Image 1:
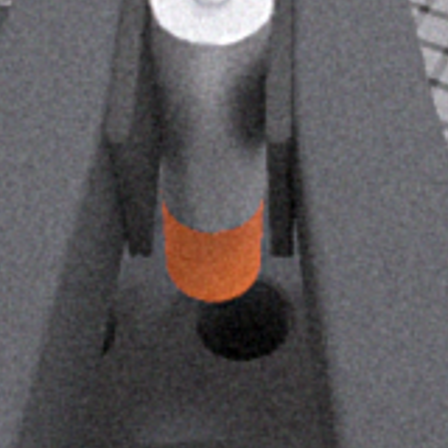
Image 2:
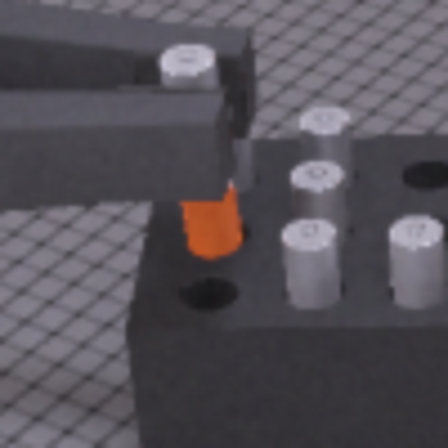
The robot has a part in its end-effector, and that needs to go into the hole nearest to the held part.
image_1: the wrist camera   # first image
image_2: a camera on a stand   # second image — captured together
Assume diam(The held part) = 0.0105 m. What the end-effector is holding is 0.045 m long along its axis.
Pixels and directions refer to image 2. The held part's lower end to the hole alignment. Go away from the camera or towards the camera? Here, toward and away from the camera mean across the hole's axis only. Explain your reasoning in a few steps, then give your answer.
Image 2: lower end at [215, 242], hole at [210, 292]
Image 1: lower end at [213, 262], hole at [242, 316]
Let g be the gap along the axis, d the offset away from image 2's camera, and s the offset to the right in image 2
s ≈ 2.1 mm
In image 2 it looks 9.7 mm out along the axis: 0.82 g + 0.58 d = 9.7
In image 1 it looks -2.9 mm across the axis (right is positive): -0.98 d - 0.19 s = -2.9
Solving: g = 10.0 mm, d = 2.6 mm
=> Towards
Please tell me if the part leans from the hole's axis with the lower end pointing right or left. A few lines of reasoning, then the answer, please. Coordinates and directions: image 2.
Lower end at [215, 242]
30 mm back along its center line: [196, 118]
If it were straight, that would be at [200, 114]
The difference has a component of 5.0 px left
At about 5.2 px/mm, that's 5.0 / 5.2 = 1.0 mm
Its back end leans asin(1.0 / 30) = 2° that way, so its lower end points right
=> Right
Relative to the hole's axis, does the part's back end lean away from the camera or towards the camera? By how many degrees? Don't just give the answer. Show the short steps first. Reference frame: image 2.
If it were straight, the part would be seen about 56° from end-on
It's seen about 54° from end-on
Its back end leans 56 - 54 = 2° towards the camera, so its lower end points away from the camera
=> Towards, 2°
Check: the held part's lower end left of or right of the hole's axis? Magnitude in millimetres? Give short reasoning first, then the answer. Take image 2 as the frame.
Lower end at [215, 242], hole at [210, 292]
Gap along the axis ≈ 10.1 mm
Pushed straight in, it lands at [219, 284]
Its miss has a component of 10.3 px right
Scale that way ≈ 5.01 px/mm
Offset = 10.3 / 5.01 = 2.1 mm
=> Right, 2.1 mm
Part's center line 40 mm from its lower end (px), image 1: [211, 25]
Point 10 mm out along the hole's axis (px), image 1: [239, 272]
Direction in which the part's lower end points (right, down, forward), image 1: [-0.06, 0.70, 0.71]
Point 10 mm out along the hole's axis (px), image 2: [205, 251]
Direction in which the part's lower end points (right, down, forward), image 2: [0.15, 0.82, 0.56]
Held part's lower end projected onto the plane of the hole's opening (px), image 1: [217, 307]
